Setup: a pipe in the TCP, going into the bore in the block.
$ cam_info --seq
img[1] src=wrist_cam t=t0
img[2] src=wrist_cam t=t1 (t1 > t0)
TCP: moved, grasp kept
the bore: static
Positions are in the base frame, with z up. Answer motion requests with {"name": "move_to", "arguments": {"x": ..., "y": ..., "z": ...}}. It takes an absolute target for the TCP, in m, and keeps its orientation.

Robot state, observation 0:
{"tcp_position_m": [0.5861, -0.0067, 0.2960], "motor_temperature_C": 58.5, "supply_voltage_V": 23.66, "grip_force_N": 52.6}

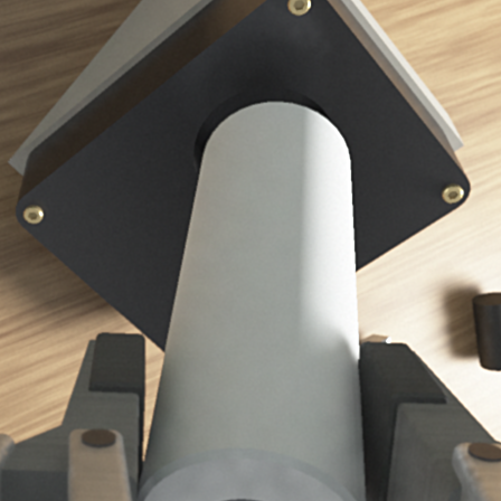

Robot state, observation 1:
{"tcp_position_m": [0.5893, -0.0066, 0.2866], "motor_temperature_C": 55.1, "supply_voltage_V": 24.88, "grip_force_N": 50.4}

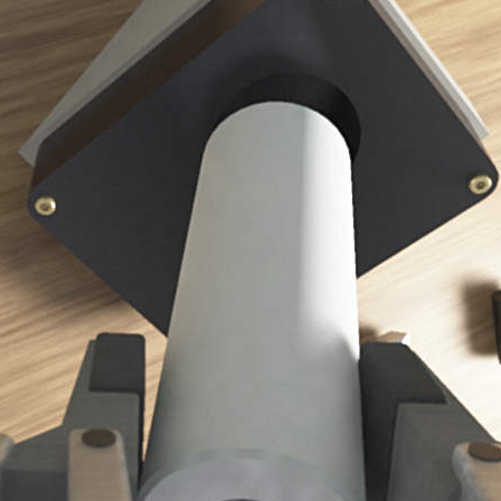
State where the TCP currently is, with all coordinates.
[0.5893, -0.0066, 0.2866]
